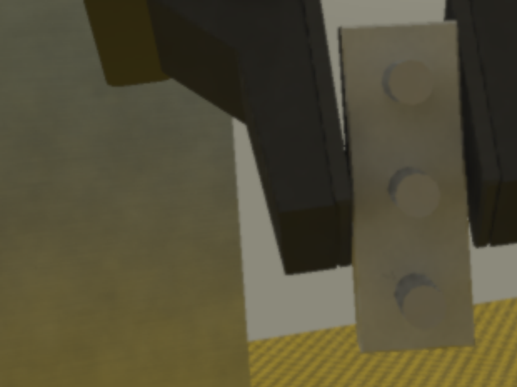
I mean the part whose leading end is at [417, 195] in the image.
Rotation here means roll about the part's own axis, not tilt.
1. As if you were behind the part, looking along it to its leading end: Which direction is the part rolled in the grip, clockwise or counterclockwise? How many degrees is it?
Counterclockwise, 4°

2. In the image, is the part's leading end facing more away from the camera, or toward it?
Toward

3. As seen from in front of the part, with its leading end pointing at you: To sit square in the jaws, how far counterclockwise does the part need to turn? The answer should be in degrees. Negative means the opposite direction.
4

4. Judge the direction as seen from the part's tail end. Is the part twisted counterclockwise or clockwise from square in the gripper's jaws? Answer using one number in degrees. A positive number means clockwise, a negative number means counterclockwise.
-4
